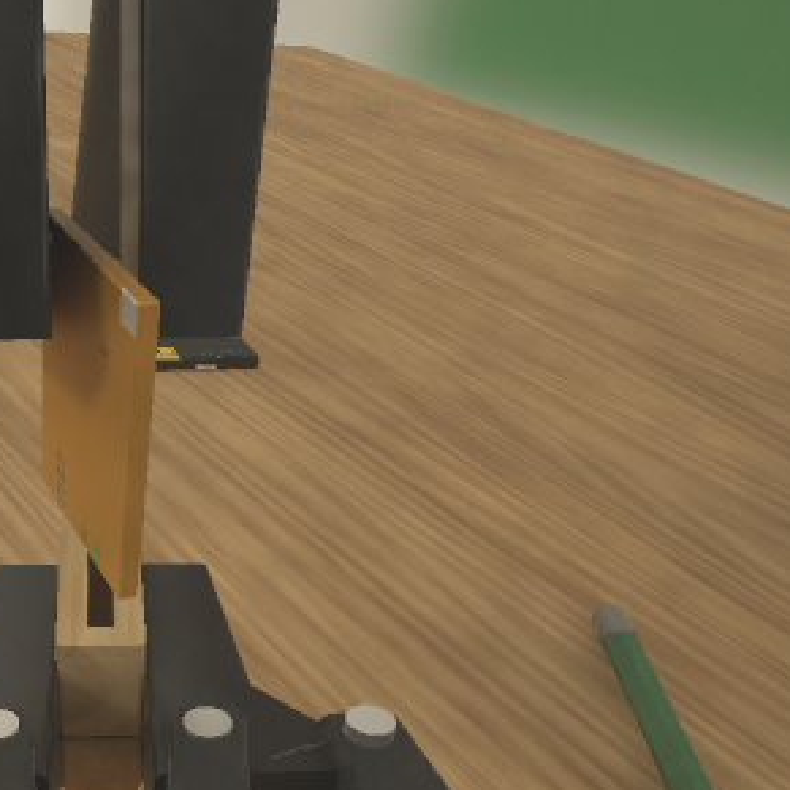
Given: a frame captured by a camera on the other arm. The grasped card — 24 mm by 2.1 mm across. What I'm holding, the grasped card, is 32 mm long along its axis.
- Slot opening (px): (99, 556)
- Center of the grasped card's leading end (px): (86, 534)
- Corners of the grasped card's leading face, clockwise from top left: (42, 481), (58, 478), (137, 597), (118, 601)
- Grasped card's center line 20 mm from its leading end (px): (91, 372)
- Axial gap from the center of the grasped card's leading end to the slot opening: 4.0 mm
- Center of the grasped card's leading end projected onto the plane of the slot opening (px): (86, 563)
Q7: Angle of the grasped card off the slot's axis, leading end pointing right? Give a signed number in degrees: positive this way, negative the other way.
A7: -2.4
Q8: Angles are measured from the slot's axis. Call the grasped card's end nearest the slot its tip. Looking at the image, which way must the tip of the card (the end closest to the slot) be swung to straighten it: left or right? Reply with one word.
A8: right
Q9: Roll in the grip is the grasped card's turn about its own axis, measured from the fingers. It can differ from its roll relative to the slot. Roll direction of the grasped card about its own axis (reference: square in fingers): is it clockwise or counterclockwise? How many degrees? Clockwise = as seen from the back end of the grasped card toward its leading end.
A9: 18.4° counterclockwise
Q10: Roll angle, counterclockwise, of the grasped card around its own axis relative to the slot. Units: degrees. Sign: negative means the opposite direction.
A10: 21.6
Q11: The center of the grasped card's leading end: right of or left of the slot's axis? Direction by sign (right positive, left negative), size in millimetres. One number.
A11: -1.5
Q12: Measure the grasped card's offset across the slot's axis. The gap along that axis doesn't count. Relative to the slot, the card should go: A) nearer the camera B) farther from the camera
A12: B
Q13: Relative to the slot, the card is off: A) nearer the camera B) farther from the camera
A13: A
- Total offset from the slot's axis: 2.0 mm
